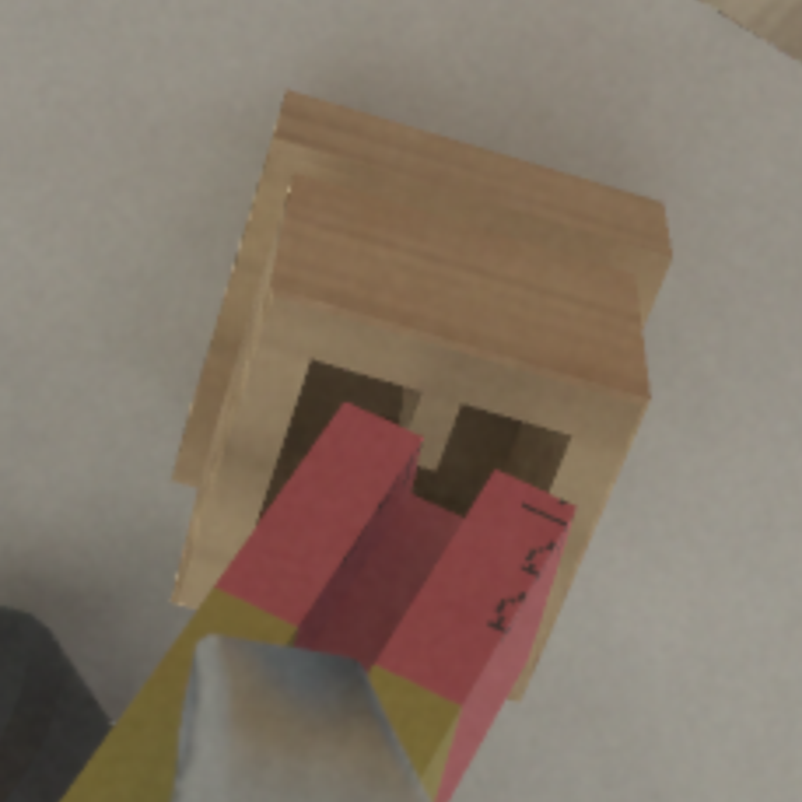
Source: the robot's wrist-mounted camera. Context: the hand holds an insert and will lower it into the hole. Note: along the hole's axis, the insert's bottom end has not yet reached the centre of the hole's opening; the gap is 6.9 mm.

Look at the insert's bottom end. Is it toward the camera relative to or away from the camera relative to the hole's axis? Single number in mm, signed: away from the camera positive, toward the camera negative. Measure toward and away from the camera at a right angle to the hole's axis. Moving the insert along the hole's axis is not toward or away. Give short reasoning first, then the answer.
Tip at (439,533), hole at (400,508)
Gap along the axis ≈ 6.9 mm
Pushed straight in, it lands at (442,476)
Its miss has a component of 34.5 px toward the camera
Scale that way ≈ 13.39 px/mm
Offset = 34.5 / 13.39 = 2.6 mm
Answer: -2.6
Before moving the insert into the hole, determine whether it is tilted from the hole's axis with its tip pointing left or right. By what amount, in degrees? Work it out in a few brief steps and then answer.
Tip at (439,533)
10 mm back along its center line: (367,647)
If it were straight, that would be at (435,627)
The difference has a component of 65.9 px left
At about 17.44 px/mm, that's 65.9 / 17.44 = 3.8 mm
Its back end leans asin(3.8 / 10) = 22° that way, so its tip points right
Answer: 22 degrees right
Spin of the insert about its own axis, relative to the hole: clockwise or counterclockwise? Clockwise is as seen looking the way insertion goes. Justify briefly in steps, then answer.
Across its tip, its midline runs from (330,483) to (552,585)
Matched to the hole, that would run from (331,476) to (549,592)
So it's rolled about 5° counterclockwise
Answer: counterclockwise
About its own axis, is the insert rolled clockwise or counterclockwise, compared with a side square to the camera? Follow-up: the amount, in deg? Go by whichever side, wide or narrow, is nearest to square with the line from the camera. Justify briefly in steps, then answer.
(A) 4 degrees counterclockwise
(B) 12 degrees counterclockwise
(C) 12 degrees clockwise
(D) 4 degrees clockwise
Across its tip, its midline runs from (330,483) to (552,585)
Square to the camera, that would run from (335,468) to (544,600)
So it's rolled about 12° counterclockwise
Answer: B
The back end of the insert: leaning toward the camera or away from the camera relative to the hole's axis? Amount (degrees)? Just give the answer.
16 degrees away
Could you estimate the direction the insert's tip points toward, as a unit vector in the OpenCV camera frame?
[0.47, -0.63, 0.62]
